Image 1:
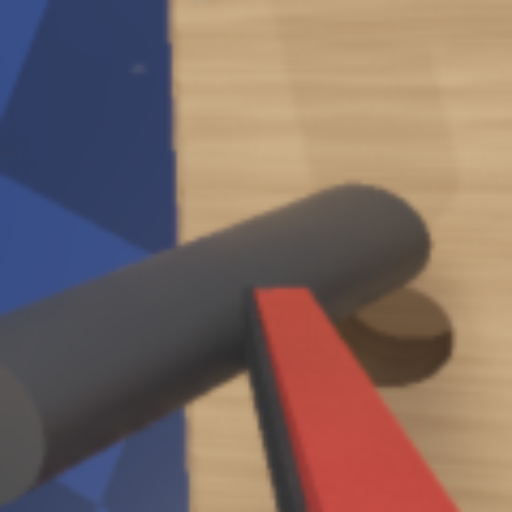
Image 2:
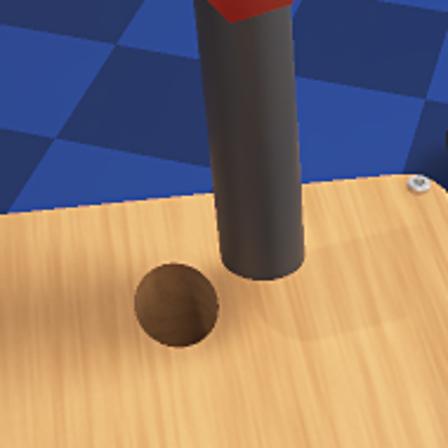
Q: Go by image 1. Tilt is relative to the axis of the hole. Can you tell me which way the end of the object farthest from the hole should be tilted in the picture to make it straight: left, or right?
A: Right

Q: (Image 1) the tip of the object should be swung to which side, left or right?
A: left

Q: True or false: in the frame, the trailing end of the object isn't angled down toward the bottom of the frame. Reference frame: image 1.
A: False

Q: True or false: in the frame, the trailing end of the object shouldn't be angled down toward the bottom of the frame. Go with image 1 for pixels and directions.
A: True

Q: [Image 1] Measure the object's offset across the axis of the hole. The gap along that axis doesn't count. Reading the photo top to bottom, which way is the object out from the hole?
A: Toward the top
